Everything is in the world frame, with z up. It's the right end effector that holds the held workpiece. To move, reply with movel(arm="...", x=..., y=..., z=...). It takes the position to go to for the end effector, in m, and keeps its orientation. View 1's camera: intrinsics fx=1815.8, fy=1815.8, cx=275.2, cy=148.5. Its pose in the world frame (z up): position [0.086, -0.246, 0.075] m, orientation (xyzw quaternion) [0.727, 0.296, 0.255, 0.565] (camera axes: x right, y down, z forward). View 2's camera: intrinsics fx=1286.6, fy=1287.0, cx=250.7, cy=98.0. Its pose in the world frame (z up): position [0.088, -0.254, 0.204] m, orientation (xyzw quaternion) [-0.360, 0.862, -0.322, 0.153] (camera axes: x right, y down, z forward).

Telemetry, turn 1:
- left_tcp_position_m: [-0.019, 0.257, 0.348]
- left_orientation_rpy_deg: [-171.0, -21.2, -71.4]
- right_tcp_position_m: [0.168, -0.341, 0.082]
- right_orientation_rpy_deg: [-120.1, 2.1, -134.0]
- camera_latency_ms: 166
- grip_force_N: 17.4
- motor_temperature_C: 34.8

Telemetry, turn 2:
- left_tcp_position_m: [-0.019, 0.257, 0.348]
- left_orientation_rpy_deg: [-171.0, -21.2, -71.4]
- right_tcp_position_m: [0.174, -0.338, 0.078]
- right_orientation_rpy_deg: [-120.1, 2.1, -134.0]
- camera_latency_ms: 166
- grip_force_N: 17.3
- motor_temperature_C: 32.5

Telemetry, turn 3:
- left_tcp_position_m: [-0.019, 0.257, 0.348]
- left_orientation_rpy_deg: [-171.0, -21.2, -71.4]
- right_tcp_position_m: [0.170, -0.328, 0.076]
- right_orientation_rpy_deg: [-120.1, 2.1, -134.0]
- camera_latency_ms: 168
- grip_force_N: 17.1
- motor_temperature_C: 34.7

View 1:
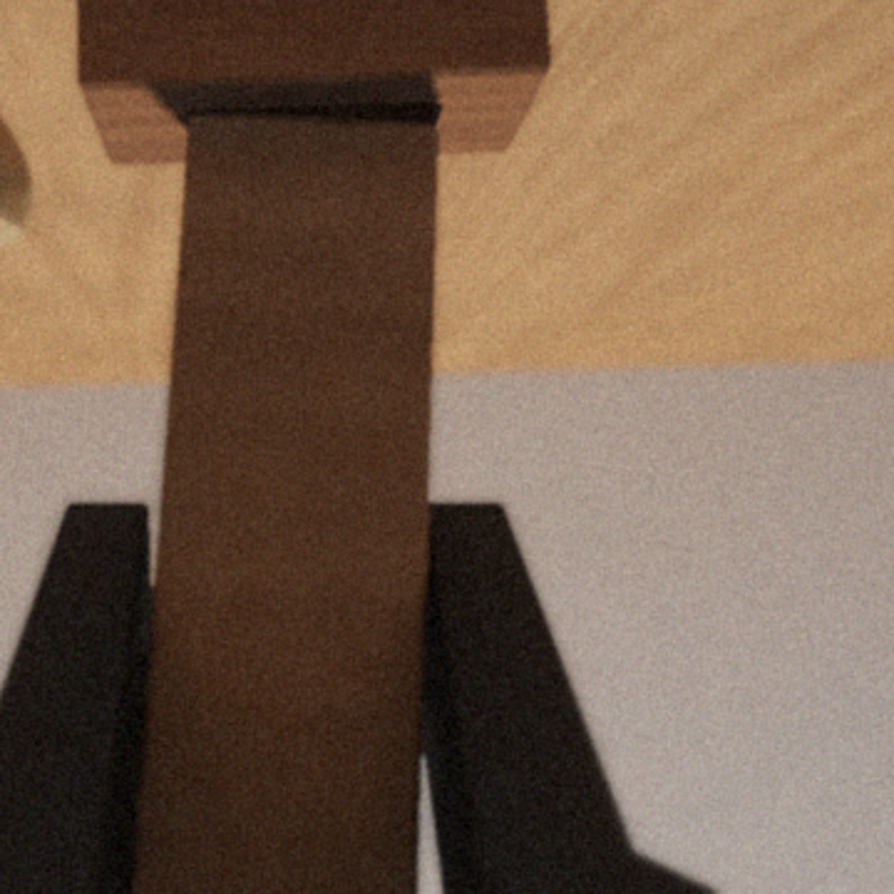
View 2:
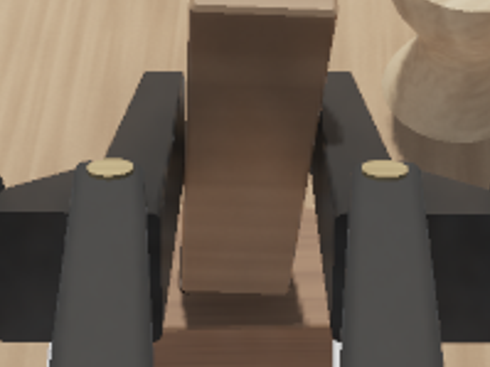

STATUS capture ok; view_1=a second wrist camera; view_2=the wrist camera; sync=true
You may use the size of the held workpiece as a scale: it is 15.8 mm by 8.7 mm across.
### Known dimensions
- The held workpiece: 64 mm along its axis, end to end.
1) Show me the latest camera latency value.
168 ms

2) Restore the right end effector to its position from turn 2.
movel(arm="right", x=0.174, y=-0.338, z=0.078)

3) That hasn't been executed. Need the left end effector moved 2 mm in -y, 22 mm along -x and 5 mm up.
movel(arm="left", x=-0.041, y=0.255, z=0.353)

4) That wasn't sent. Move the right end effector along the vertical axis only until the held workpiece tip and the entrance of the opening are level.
movel(arm="right", x=0.170, y=-0.328, z=0.075)
